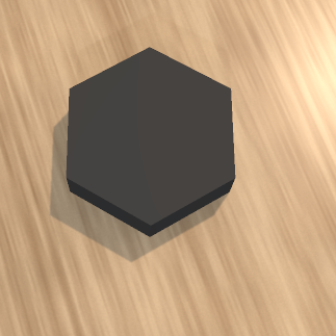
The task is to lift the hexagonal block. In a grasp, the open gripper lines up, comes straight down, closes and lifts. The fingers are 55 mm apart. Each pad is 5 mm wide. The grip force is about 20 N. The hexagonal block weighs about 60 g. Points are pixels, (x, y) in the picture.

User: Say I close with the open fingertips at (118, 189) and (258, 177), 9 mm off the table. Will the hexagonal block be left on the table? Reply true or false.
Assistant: true
